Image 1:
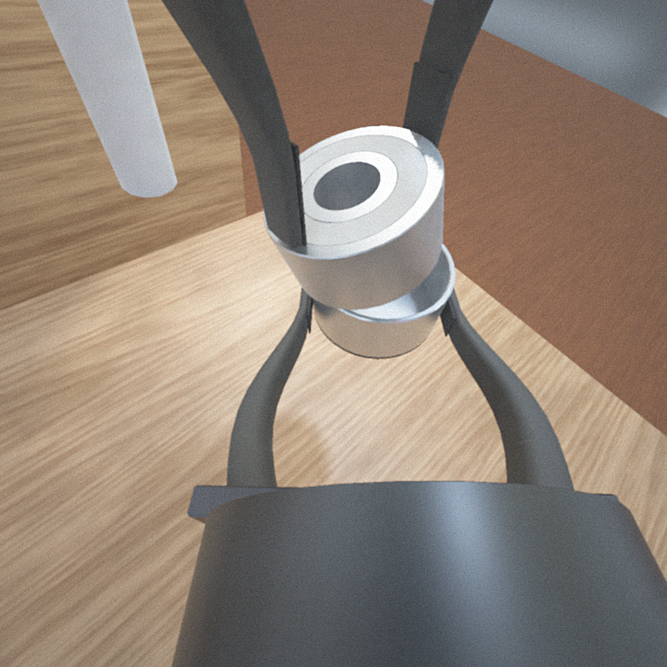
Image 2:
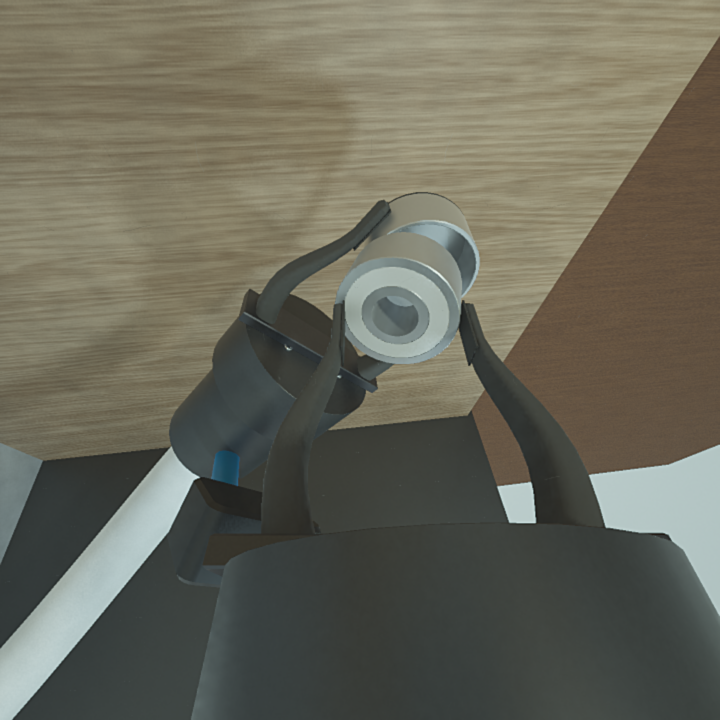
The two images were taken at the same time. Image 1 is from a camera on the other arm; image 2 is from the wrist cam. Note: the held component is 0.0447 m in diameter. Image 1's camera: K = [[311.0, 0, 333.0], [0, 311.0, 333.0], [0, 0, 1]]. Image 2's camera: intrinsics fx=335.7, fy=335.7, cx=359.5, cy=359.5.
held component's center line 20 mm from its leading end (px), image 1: [347, 189]
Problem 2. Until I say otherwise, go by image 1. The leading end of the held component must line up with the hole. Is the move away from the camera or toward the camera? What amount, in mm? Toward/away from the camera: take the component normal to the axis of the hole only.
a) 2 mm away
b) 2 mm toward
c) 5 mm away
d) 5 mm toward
c
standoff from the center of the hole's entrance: 11 mm
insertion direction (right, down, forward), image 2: [0.00, -0.77, 0.64]
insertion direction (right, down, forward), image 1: [-0.01, 0.53, 0.85]
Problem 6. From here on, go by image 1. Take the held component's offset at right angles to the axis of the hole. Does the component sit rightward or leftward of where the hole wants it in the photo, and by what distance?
Leftward, 7 mm
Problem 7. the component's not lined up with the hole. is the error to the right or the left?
to the left
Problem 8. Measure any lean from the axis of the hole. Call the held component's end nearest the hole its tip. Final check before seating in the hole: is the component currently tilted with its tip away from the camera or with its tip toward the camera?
It is tilted with its tip 6.6° away from the camera.
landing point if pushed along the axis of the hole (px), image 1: [360, 271]
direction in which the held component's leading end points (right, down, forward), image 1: [0.28, 0.45, 0.85]
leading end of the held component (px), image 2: [403, 288]
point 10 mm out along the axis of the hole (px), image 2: [423, 289]
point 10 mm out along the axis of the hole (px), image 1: [386, 239]
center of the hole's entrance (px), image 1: [382, 262]
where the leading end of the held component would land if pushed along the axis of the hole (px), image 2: [401, 271]
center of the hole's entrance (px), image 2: [420, 275]
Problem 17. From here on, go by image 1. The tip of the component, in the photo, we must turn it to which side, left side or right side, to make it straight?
left
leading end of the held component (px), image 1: [363, 245]
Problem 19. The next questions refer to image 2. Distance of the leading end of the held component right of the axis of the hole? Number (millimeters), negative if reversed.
-8
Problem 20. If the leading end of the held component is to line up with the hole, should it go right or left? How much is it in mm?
right, 8 mm
